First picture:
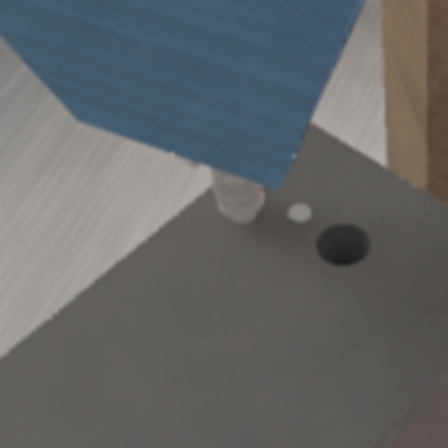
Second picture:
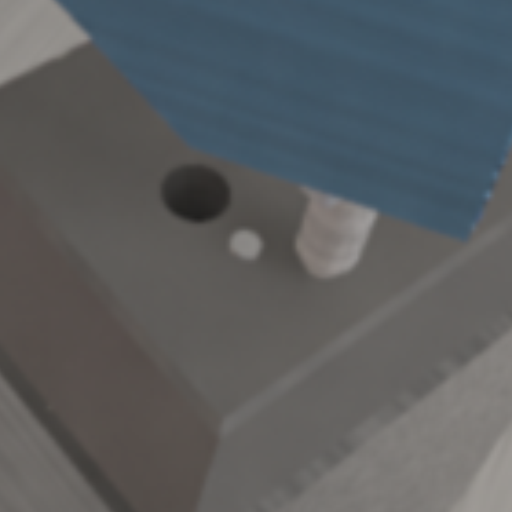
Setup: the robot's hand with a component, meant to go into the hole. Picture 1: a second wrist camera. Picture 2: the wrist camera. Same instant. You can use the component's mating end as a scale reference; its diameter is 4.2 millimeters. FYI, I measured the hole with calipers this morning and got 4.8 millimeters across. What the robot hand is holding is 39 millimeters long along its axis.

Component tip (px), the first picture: (243, 213)
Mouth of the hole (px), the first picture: (343, 244)
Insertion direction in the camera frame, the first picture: [0.14, 0.70, 0.70]
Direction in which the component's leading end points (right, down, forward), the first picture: [0.15, 0.68, 0.72]
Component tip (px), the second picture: (321, 263)
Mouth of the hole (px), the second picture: (195, 192)
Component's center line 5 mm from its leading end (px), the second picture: (338, 220)
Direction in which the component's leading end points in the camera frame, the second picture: [-0.23, 0.61, 0.76]
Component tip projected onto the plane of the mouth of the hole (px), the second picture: (321, 264)
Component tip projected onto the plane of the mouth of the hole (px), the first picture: (243, 214)
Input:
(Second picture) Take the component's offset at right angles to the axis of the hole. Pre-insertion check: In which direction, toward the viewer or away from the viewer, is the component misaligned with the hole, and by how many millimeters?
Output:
Toward the viewer, 2.7 mm
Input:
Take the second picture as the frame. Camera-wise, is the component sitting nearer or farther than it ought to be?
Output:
nearer
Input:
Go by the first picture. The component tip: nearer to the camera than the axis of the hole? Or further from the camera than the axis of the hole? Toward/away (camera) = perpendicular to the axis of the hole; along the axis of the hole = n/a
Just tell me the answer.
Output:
Further
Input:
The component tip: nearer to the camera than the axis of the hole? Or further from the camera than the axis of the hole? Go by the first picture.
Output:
Further
